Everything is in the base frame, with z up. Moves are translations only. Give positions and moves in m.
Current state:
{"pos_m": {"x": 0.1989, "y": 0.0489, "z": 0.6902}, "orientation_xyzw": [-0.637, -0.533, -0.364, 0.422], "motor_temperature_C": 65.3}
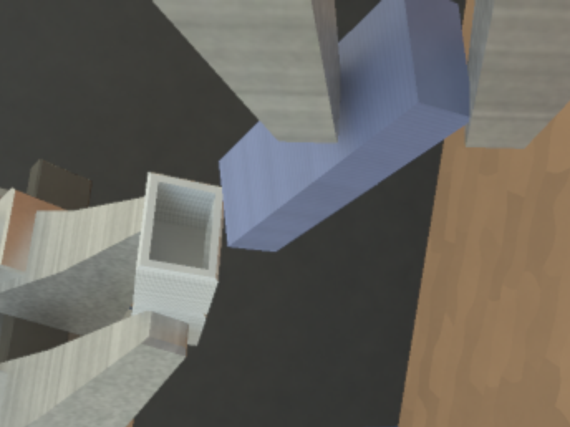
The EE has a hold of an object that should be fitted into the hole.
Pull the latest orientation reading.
[-0.637, -0.533, -0.364, 0.422]
